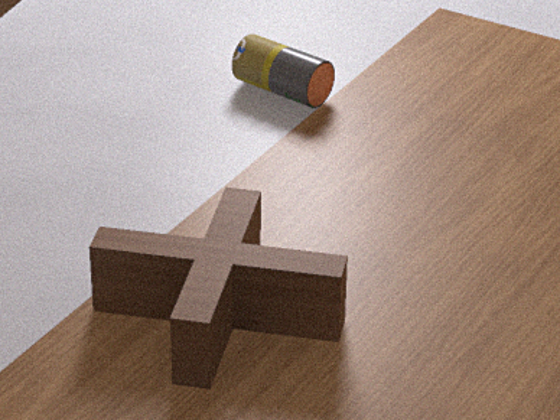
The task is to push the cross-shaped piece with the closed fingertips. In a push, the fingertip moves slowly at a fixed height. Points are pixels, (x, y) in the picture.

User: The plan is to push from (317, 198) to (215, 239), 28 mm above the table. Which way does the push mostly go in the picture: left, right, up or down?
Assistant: left

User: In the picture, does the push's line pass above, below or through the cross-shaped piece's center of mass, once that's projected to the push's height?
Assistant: Above it

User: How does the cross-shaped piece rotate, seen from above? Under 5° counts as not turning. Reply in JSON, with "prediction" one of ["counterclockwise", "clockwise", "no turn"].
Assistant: {"prediction": "counterclockwise"}
